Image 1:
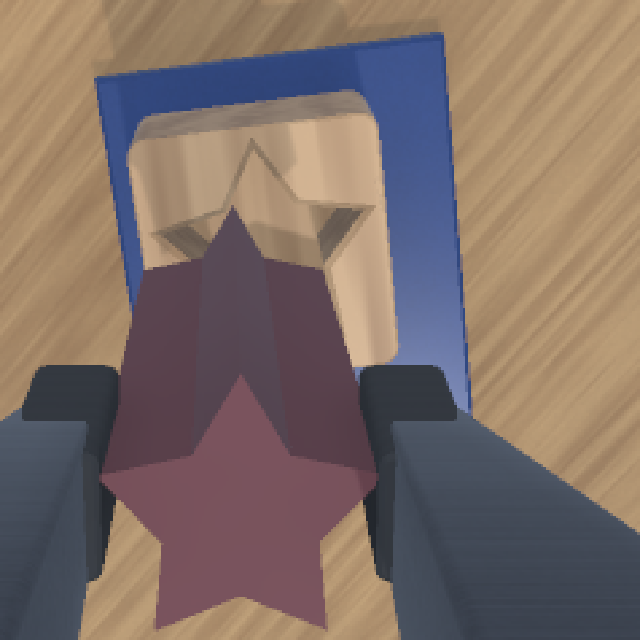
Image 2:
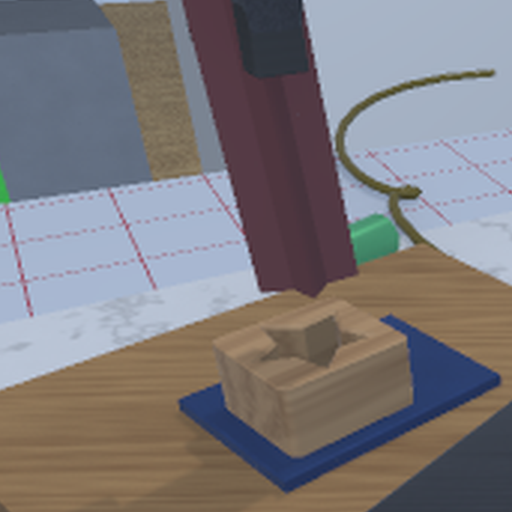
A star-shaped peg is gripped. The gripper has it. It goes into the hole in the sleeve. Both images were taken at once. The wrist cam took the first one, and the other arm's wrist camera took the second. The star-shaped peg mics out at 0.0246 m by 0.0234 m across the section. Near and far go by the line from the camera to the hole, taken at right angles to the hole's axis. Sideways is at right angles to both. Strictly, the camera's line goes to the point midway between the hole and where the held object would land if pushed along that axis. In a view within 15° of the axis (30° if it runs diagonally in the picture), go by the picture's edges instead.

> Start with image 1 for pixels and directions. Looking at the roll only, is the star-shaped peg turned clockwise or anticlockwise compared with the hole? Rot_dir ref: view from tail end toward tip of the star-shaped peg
Clockwise

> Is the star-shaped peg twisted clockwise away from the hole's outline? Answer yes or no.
Yes

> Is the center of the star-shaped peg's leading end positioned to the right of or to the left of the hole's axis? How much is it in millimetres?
4.9 mm left

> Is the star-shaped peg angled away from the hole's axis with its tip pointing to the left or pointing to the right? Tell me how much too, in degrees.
1 degree left

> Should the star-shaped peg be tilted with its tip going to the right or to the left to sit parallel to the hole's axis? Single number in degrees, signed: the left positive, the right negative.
-1

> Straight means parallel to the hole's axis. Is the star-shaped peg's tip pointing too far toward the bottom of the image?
Yes

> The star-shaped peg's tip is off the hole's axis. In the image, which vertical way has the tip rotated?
Down
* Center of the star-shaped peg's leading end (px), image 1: x=233, y=298
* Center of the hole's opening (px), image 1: x=266, y=256
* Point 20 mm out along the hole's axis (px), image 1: x=268, y=293
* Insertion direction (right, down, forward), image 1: [0.00, -0.35, 0.94]
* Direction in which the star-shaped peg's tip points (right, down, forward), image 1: [-0.01, -0.30, 0.95]
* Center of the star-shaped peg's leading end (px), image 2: x=308, y=277
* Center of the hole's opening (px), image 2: x=310, y=338
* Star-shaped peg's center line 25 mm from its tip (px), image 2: x=288, y=190
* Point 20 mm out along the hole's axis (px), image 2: x=299, y=275
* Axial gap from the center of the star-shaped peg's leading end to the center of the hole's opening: 21.2 mm
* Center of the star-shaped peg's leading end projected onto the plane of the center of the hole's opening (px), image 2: x=319, y=345
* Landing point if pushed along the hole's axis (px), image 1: x=233, y=258
